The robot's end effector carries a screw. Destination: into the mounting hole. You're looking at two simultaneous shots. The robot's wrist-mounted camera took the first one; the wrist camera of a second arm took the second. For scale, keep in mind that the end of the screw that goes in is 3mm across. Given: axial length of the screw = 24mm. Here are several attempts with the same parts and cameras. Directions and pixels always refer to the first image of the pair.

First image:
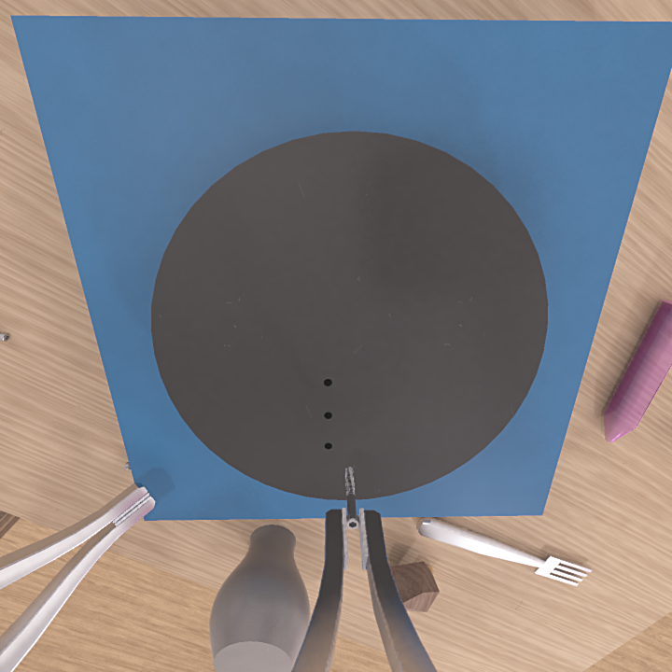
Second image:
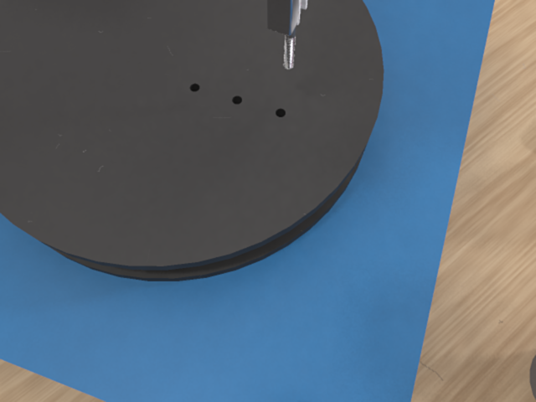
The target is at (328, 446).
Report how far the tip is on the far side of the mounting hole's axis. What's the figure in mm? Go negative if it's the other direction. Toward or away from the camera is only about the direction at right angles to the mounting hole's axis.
0
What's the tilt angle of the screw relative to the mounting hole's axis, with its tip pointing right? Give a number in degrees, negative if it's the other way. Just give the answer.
0.1
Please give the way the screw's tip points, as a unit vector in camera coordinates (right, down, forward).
[-0.02, -0.38, 0.92]

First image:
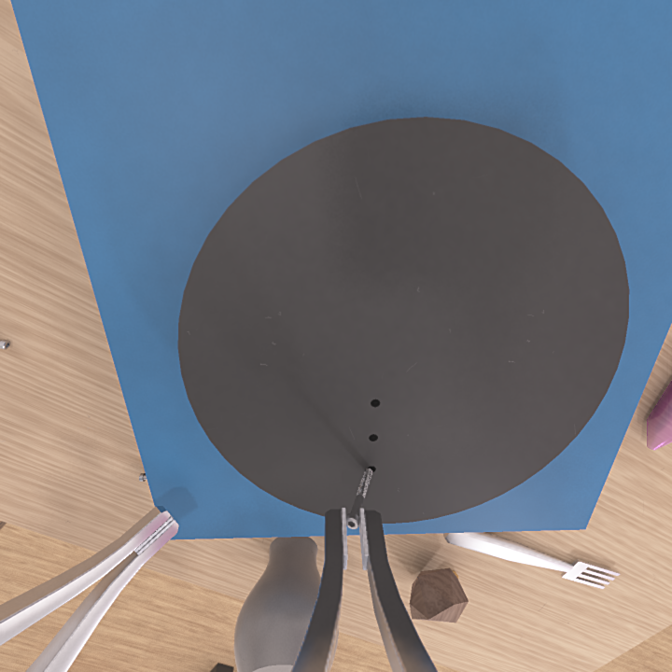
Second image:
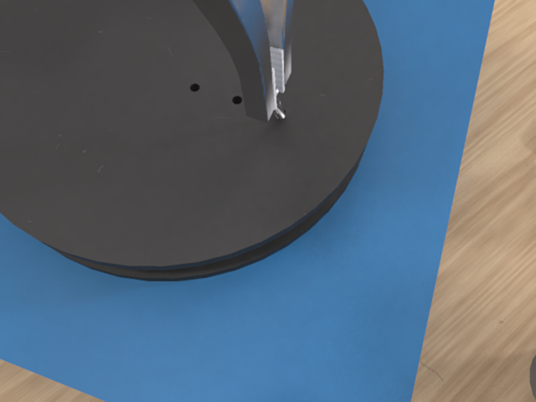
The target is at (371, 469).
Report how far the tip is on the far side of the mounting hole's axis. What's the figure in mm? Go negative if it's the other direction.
0
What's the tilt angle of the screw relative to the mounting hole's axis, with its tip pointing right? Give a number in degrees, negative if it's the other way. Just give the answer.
18.7
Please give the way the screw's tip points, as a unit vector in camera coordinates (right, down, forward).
[0.30, -0.36, 0.88]
